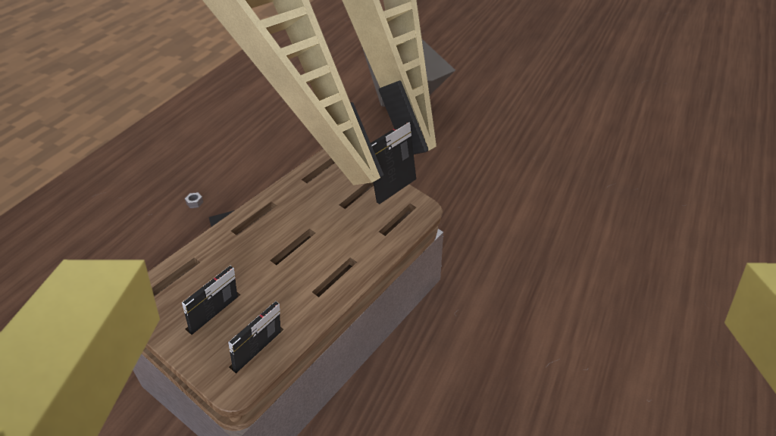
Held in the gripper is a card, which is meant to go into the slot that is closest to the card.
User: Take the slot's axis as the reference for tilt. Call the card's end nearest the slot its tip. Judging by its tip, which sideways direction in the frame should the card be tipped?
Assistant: Left

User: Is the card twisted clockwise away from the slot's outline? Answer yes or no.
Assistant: Yes

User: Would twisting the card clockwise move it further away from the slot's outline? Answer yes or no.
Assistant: Yes

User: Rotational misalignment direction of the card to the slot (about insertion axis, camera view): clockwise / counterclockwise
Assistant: clockwise

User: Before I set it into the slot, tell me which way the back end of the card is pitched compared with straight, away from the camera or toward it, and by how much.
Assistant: Away from the camera by 6°

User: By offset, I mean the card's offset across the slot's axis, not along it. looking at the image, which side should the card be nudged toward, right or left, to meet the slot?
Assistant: right

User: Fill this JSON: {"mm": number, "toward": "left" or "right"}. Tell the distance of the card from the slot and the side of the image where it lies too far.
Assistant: {"mm": 3, "toward": "left"}
